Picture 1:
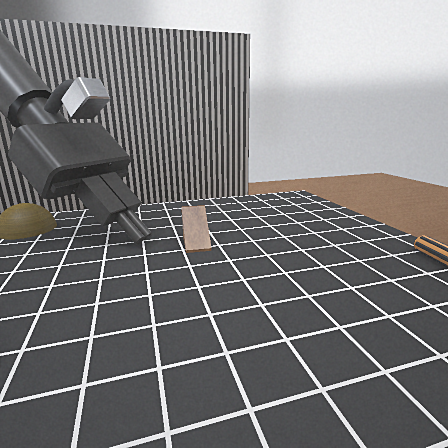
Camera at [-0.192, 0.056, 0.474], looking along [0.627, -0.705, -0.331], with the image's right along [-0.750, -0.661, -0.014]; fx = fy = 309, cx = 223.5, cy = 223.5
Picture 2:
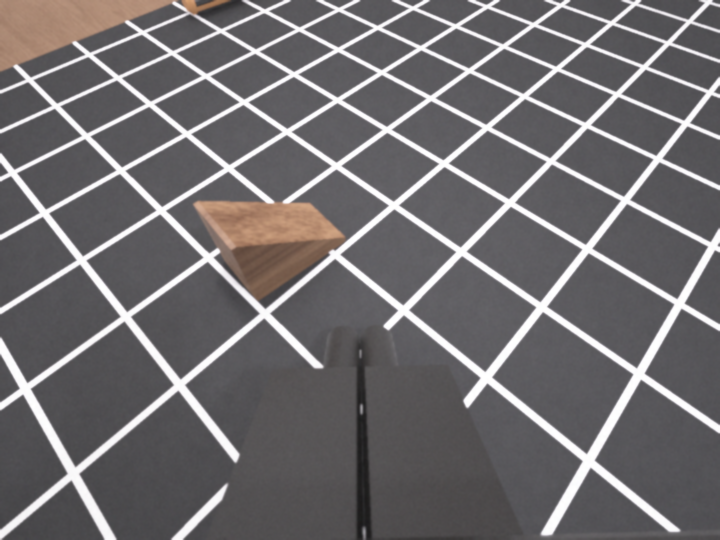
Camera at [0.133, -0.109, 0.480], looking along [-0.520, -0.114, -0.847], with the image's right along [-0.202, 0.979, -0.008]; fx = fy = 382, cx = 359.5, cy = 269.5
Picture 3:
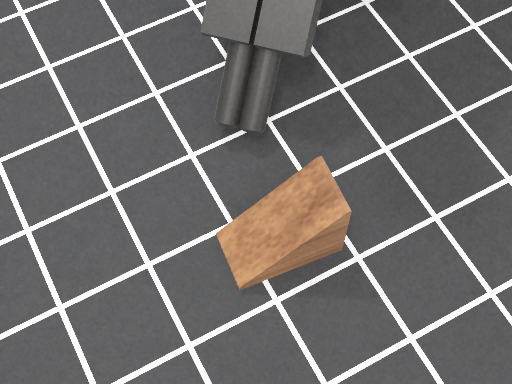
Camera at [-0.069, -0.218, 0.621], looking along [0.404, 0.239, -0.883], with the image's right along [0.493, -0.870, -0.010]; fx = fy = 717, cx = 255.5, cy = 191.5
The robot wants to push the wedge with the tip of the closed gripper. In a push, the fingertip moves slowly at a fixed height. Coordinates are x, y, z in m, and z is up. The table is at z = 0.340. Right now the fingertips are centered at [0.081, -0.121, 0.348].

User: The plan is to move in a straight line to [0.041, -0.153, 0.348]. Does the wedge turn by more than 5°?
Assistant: Yes
